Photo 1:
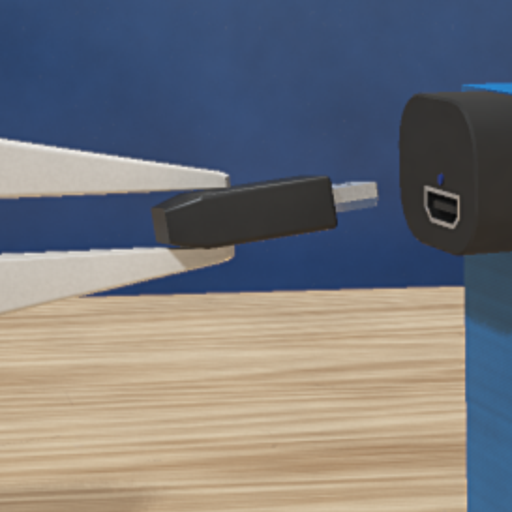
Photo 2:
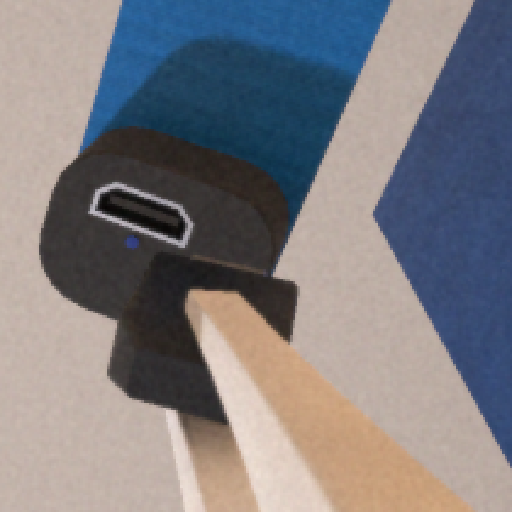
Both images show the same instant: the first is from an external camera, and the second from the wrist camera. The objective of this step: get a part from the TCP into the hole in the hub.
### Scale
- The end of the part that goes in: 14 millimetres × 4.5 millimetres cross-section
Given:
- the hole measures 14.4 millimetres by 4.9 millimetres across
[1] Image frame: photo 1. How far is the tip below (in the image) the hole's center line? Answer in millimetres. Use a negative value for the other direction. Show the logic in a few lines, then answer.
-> Tip at [367, 193], hole at [442, 207]
Gap along the axis ≈ 8.5 mm
Pushed straight in, it lands at [409, 191]
Its miss has a component of 18.8 px toward the top of the picture
Scale that way ≈ 5.38 px/mm
Offset = 18.8 / 5.38 = 3.5 mm
=> -3.5
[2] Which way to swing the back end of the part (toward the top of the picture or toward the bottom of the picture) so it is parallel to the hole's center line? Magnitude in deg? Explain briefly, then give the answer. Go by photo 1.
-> Tip at [367, 193]
30 mm back along its center line: [208, 218]
If it were straight, that would be at [209, 203]
The difference has a component of 14.7 px toward the bottom of the picture
At about 5.57 px/mm, that's 14.7 / 5.57 = 2.6 mm
Its back end leans asin(2.6 / 30) = 5° that way, so its tip points toward the top of the picture
=> 5 deg up
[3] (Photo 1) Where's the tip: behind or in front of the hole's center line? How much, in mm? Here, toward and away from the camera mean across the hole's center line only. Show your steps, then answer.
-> Photo 1: tip at [367, 193], hole at [442, 207]
Photo 2: tip at [226, 276], hole at [142, 212]
Let g be the gap along the axis, d the offset away from photo 1's camera, and s the offset downward in photo 1
s ≈ -3.5 mm
In photo 1 it looks 13.7 mm out along the axis: 0.92 g + 0.39 d = 13.7
In photo 2 it looks 15.3 mm across the axis (right is positive): 0.9 d - 0.44 s = 15.3
Solving: g = 8.4 mm, d = 15.3 mm
=> 15.3 mm behind
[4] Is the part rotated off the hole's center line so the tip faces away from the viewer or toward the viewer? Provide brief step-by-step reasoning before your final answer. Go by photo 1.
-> Tip at [367, 193]
30 mm back along its center line: [208, 218]
If it were straight, that would be at [209, 203]
The difference has a component of 2.9 px away from the viewer
At about 1.53 px/mm, that's 2.9 / 1.53 = 1.9 mm
Its back end leans asin(1.9 / 30) = 4° that way, so its tip points toward the viewer
=> toward
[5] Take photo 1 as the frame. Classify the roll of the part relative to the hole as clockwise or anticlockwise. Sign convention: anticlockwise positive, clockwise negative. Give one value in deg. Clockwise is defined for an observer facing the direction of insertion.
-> 7
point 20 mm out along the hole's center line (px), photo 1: [337, 215]
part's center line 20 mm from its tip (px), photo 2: [208, 326]
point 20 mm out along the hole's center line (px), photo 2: [104, 260]
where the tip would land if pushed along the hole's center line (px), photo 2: [237, 254]
